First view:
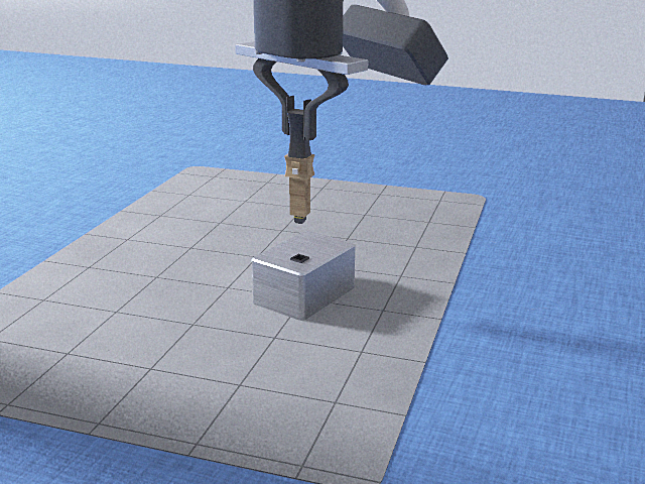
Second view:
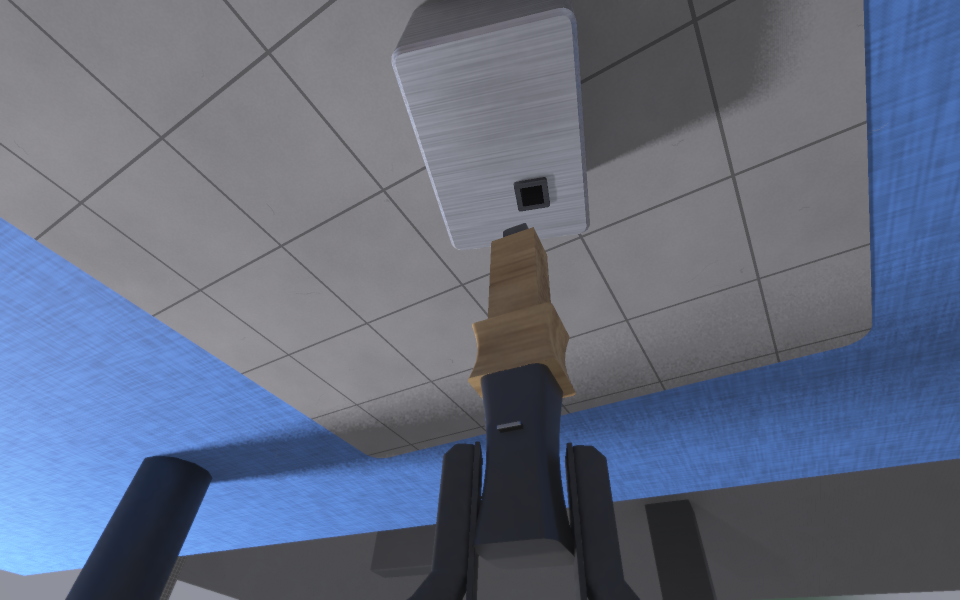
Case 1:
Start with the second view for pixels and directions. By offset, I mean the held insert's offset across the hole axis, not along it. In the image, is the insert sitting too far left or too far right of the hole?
Left

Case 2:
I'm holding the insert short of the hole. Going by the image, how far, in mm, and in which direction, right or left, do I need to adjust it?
3.6 mm, right

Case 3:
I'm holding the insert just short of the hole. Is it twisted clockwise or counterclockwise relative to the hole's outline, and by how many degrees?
Counterclockwise, 13 degrees.

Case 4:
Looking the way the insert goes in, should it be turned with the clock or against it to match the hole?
With it

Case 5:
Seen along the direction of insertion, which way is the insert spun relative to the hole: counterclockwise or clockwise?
It's spun counterclockwise.

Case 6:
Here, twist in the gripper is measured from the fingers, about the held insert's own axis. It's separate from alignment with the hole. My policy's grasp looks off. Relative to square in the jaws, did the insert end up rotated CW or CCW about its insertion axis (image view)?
CCW

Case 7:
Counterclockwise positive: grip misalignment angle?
+21°

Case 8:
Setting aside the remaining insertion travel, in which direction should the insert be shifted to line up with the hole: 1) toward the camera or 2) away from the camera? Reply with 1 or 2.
2
